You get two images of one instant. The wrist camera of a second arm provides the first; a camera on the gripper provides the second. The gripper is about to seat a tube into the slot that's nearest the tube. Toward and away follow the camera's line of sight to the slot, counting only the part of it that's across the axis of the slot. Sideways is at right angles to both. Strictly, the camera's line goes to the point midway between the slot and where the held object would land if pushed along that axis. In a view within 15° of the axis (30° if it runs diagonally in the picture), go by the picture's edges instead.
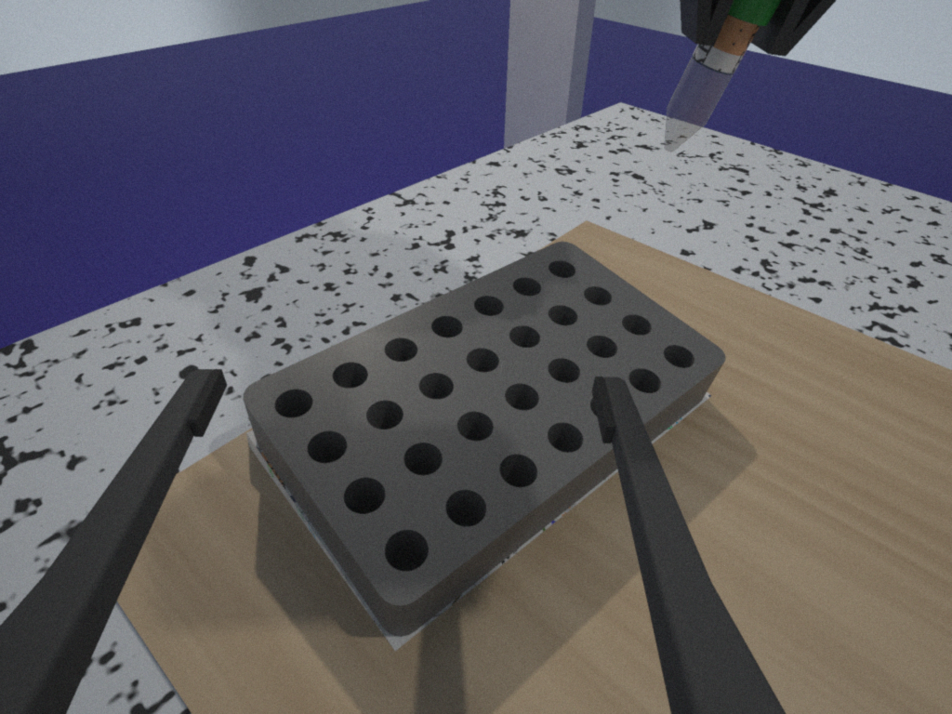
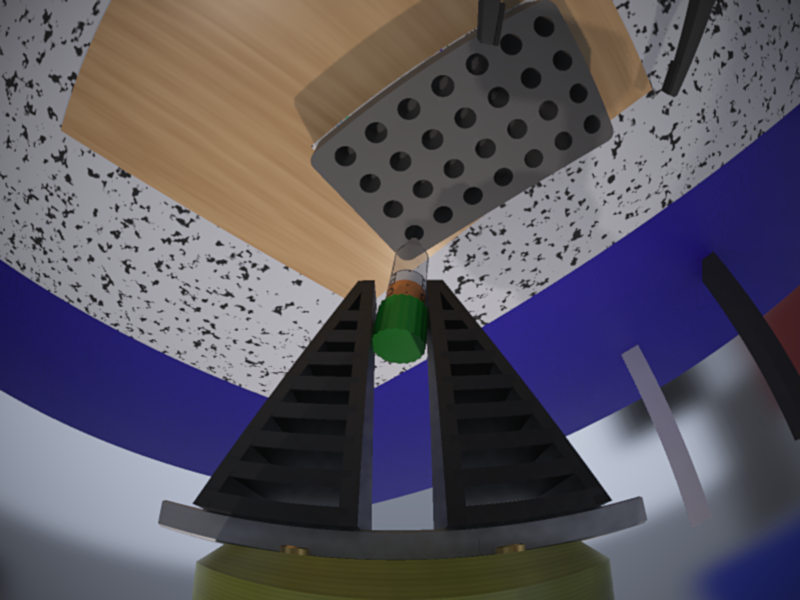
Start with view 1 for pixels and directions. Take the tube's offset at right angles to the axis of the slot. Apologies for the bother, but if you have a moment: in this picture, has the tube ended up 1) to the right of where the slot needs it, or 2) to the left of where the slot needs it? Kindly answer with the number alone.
2
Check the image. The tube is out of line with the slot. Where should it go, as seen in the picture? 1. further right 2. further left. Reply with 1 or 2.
1
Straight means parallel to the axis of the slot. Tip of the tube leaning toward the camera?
Yes
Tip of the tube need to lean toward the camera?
No
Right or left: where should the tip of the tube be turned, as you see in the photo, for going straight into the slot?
right
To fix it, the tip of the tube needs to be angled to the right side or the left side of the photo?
It needs to be angled to the right side.
